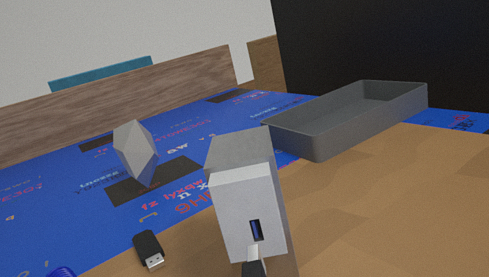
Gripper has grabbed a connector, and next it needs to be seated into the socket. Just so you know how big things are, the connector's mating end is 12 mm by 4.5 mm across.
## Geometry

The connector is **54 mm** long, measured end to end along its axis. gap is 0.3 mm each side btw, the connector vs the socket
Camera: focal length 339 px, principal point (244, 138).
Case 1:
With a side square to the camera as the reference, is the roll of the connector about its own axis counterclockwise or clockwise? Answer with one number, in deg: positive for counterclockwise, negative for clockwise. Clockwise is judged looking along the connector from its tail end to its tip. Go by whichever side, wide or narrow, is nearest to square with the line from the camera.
13
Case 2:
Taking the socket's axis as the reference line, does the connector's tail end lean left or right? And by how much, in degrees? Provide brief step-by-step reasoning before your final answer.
Tip at (256, 256)
10 mm back along its center line: (257, 275)
If it were straight, that would be at (257, 275)
The difference has a component of 0.0 px left
At about 2.76 px/mm, that's 0.0 / 2.76 = 0.0 mm
Its tail end leans asin(0.0 / 10) = 0° that way
Answer: 0°
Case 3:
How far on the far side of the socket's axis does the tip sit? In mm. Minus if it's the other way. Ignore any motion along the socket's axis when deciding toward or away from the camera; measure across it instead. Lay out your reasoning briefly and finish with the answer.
Tip at (256, 256), socket at (256, 230)
Gap along the axis ≈ 28.4 mm
Pushed straight in, it lands at (255, 216)
Its miss has a component of 14.4 px towards the camera
Scale that way ≈ 1.8 px/mm
Offset = 14.4 / 1.8 = 8.0 mm
Answer: -8.0
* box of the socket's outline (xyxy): [248, 218, 264, 242]
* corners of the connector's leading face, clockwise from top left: (246, 245), (258, 243), (265, 267), (254, 270)
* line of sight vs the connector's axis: 39°
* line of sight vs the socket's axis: 35°
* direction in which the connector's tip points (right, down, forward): [0.01, -0.34, 0.94]
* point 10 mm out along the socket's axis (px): (257, 243)
